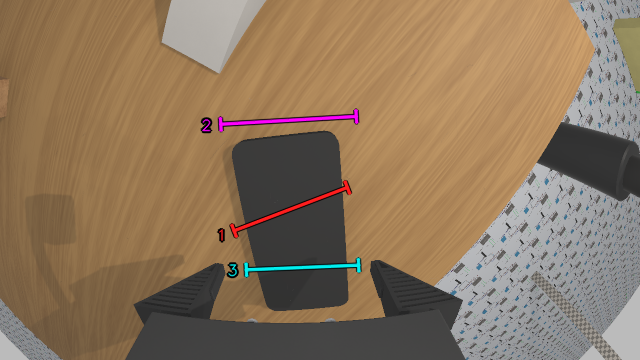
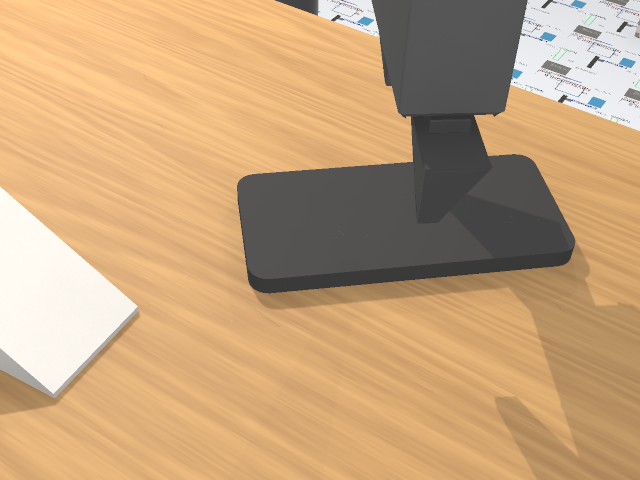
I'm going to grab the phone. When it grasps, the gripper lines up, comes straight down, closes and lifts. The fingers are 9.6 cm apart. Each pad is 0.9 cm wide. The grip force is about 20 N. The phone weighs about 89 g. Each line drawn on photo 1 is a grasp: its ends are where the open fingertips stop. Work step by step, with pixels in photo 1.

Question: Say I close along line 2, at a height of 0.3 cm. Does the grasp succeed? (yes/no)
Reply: Open fingertips: [220, 124] and [356, 116]
Way in: clear.
Between the pads: nothing. They close 0.6 cm to the side of it.
Answer: no
